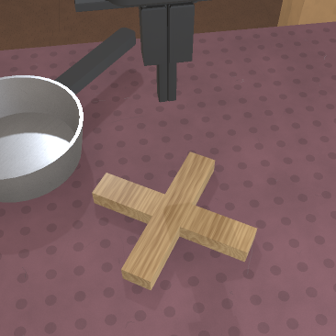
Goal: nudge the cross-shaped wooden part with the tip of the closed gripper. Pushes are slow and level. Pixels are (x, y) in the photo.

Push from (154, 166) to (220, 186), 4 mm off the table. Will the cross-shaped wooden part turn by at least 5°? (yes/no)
yes

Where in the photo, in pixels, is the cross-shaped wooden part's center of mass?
(172, 215)

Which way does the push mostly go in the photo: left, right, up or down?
right
